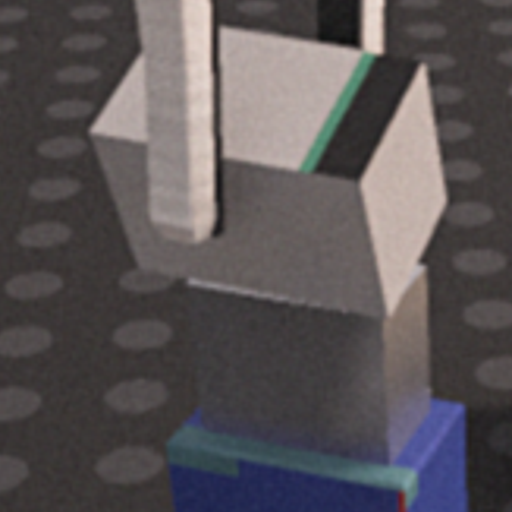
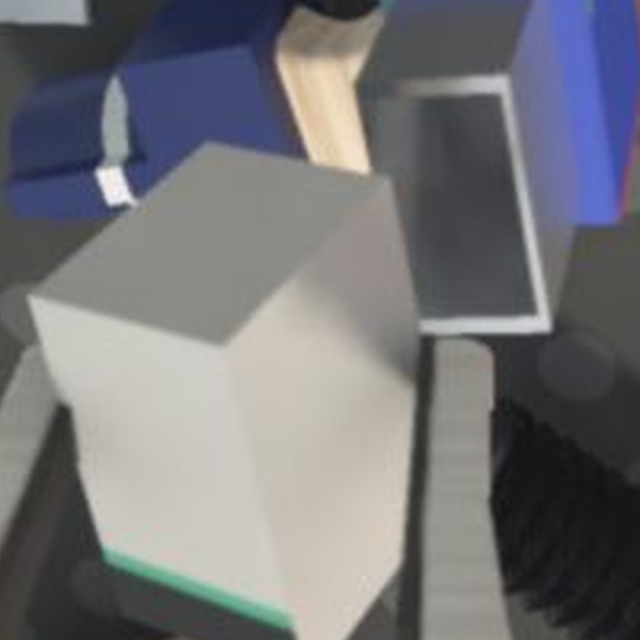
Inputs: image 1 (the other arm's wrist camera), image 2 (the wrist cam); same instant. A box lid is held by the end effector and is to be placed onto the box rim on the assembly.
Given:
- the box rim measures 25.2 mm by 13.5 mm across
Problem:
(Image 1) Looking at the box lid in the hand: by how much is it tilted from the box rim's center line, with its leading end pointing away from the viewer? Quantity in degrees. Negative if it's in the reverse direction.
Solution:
18.7
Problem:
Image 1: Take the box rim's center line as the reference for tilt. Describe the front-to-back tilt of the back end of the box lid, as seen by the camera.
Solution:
Leaning toward the camera
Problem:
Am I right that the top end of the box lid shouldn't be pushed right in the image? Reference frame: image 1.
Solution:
No
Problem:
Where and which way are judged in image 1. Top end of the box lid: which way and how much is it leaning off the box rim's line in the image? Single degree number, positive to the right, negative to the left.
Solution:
-7.3°
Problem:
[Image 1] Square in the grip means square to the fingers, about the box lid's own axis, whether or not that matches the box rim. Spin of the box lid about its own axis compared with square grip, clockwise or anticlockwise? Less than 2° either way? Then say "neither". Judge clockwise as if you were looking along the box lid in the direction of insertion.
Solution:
Anticlockwise
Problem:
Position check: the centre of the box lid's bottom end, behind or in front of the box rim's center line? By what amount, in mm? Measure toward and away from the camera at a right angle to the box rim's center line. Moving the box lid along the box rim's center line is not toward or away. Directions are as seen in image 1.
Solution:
9 mm in front
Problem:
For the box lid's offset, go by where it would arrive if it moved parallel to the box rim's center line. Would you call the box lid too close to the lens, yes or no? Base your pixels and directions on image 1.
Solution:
Yes
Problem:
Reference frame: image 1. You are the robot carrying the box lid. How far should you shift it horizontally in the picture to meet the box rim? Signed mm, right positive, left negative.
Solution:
+1 mm
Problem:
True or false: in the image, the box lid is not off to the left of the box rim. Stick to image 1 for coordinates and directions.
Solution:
False
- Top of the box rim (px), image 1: (307, 274)
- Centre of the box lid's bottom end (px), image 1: (294, 236)
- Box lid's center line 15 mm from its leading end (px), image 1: (269, 138)
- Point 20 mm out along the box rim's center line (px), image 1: (296, 117)
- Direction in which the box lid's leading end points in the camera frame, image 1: [0.05, 0.61, 0.79]
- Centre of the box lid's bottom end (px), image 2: (332, 313)
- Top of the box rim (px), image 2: (453, 209)
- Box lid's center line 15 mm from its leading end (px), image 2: (219, 436)
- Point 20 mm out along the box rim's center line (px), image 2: (399, 360)
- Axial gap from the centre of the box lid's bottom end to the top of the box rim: 10 mm
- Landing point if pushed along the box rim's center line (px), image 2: (362, 244)
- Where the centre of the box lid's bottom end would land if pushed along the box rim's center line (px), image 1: (300, 312)
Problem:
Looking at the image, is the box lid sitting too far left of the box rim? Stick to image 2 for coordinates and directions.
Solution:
Yes
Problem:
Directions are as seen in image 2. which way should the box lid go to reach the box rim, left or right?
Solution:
right
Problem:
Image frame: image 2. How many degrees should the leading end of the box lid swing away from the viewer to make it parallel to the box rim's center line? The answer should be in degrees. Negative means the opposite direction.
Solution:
11.2
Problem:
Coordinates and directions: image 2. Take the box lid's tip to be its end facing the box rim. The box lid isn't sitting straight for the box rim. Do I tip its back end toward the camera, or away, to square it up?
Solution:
Toward
